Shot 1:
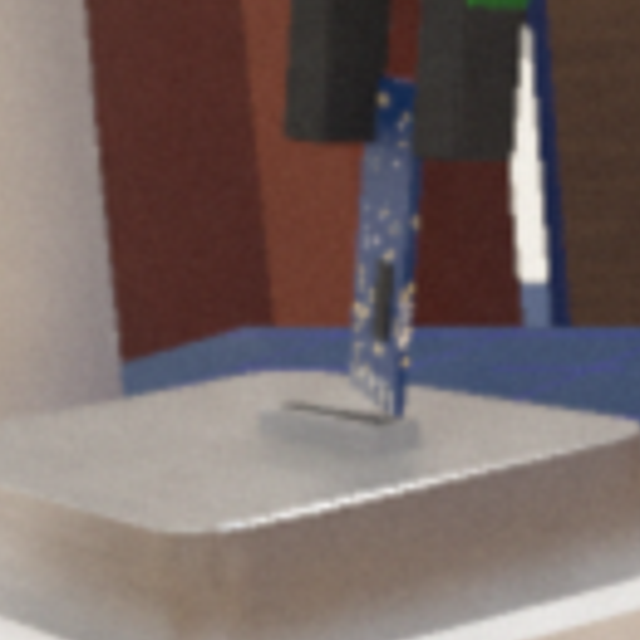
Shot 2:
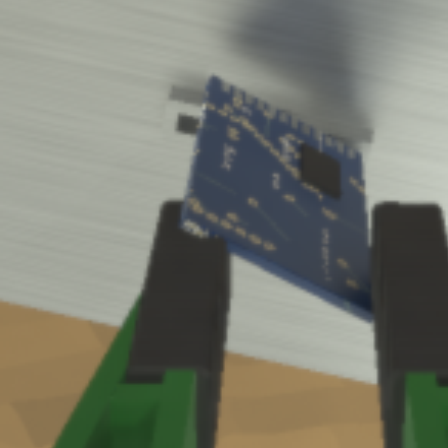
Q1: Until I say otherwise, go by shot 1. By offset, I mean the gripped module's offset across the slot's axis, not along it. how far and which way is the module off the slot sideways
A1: 6.1 mm right

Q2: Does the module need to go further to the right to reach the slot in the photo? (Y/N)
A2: N

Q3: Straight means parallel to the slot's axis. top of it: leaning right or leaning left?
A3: right

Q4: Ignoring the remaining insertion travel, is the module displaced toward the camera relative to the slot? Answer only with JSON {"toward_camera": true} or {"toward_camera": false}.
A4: {"toward_camera": false}

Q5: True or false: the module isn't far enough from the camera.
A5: False

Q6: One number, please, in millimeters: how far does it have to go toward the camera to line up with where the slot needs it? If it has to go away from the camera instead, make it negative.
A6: +1.1 mm
